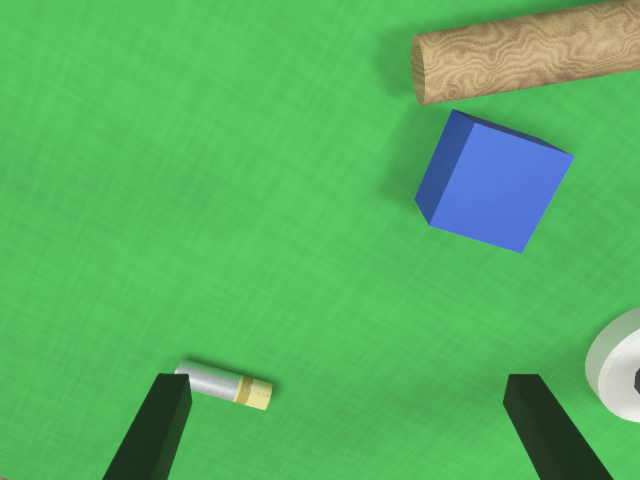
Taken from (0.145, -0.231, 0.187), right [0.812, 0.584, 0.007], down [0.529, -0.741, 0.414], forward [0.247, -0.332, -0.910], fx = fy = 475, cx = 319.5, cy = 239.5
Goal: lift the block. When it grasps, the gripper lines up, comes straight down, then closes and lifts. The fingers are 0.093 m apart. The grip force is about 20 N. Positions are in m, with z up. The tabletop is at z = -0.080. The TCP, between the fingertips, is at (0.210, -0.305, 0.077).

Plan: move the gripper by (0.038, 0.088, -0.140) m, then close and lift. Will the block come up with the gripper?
No.

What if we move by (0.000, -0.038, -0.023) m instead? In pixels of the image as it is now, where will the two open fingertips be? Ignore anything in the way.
(154, 411) and (407, 411)

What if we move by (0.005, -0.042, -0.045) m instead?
(178, 383) and (402, 384)

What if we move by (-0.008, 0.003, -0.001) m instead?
(173, 366) and (491, 367)

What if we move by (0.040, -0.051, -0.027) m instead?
(230, 467) and (460, 467)

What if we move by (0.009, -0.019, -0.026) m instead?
(204, 382) and (459, 383)

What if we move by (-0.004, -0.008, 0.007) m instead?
(157, 416) and (482, 416)

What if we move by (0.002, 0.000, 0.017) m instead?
(182, 438) and (535, 438)

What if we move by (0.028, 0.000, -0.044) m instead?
(281, 343) and (516, 344)
